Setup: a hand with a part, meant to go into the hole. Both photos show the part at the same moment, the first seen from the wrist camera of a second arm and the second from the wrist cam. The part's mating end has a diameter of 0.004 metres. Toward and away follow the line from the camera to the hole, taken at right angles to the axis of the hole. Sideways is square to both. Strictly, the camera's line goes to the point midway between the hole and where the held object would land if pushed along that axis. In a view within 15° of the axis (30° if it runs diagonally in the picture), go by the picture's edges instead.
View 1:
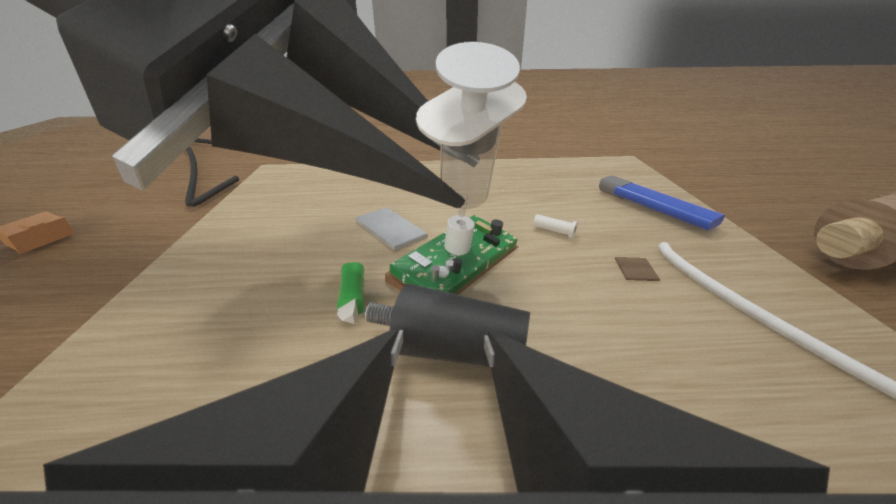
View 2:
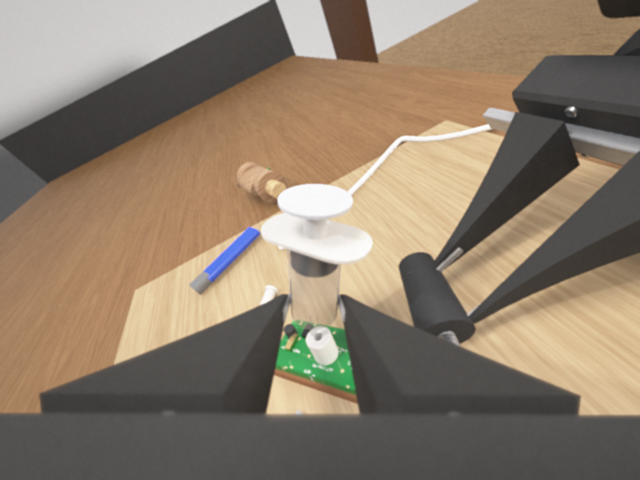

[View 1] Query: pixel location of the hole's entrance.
[461, 222]
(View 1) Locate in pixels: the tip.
[461, 214]
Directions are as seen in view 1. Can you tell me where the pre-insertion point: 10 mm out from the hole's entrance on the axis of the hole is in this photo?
[464, 205]
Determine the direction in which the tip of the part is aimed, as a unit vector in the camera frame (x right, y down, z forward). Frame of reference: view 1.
[-0.04, 0.55, 0.83]
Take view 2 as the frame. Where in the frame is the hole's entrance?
[318, 336]
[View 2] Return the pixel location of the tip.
[313, 334]
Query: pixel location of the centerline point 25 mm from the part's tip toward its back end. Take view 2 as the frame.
[314, 299]
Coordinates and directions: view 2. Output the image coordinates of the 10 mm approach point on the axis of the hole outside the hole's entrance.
[312, 324]
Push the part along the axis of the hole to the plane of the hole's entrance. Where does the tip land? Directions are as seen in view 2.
[315, 338]
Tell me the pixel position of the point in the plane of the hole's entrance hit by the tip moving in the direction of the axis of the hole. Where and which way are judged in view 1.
[460, 220]
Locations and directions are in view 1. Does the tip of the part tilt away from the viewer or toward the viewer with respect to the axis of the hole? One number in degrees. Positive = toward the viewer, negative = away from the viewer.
-18
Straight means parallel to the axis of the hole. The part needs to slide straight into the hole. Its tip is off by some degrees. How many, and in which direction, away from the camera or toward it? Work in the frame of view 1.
18 degrees, away from the camera.
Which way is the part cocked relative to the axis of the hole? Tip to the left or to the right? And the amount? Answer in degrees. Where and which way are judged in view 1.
right, 2°
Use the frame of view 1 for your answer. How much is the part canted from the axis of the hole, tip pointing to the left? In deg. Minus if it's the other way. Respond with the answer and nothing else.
-2
